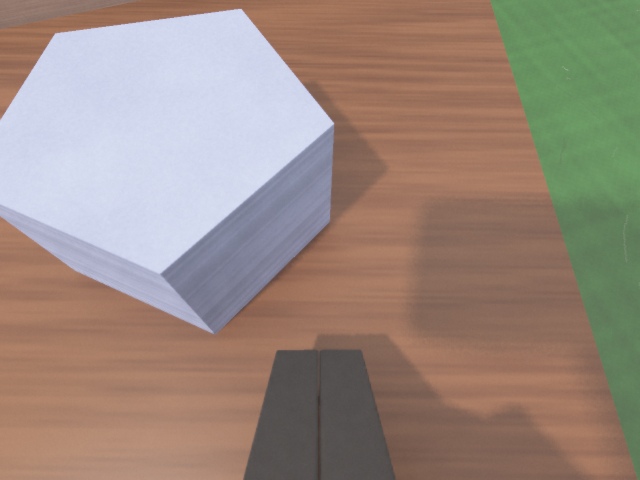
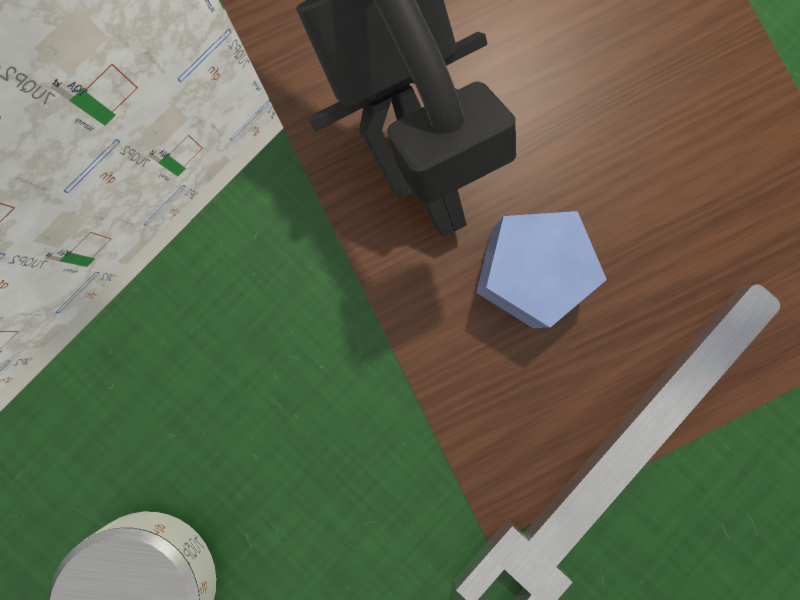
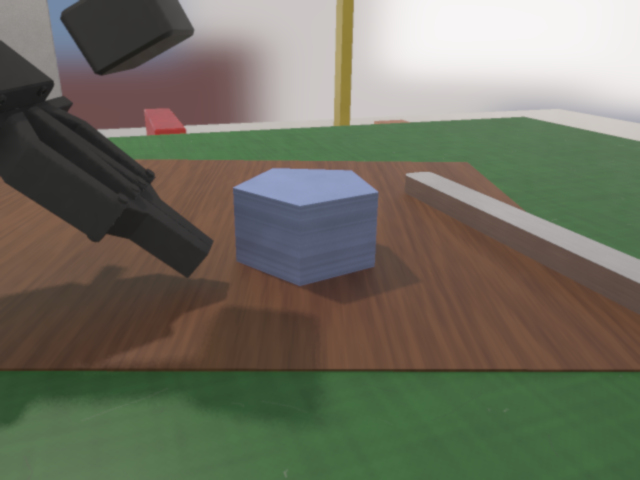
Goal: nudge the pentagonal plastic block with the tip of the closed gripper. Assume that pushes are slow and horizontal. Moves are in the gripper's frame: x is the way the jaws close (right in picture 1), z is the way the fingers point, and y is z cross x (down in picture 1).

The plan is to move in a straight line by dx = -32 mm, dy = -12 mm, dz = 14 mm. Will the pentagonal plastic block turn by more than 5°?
Yes.

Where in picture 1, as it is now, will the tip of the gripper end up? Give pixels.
[176, 292]

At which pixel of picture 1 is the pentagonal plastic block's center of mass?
[182, 169]

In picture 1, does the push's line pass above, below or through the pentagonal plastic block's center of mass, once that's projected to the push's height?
Below it
